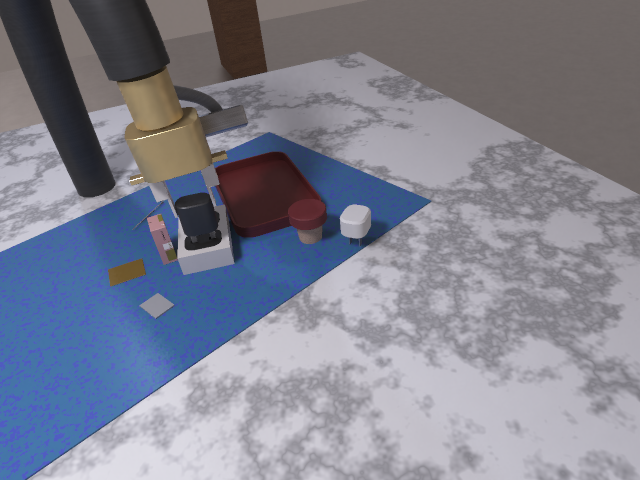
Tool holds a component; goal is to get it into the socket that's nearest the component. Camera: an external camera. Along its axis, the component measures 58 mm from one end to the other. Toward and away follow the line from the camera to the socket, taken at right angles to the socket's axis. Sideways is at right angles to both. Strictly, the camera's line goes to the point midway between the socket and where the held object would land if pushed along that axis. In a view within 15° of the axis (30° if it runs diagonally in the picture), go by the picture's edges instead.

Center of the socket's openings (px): (203, 239)
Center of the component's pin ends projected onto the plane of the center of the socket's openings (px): (204, 240)
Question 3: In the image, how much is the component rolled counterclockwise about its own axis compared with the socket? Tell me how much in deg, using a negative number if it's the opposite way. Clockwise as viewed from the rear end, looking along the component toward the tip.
3
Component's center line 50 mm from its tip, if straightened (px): (193, 204)
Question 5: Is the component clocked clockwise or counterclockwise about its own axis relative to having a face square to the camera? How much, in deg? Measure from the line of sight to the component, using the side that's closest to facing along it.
Clockwise, 5°
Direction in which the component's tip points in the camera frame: [0.06, 0.76, 0.65]
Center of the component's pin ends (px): (204, 239)
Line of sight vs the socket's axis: 56°
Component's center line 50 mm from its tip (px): (194, 205)
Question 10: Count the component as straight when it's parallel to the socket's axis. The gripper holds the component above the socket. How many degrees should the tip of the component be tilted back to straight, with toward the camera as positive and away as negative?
+3°
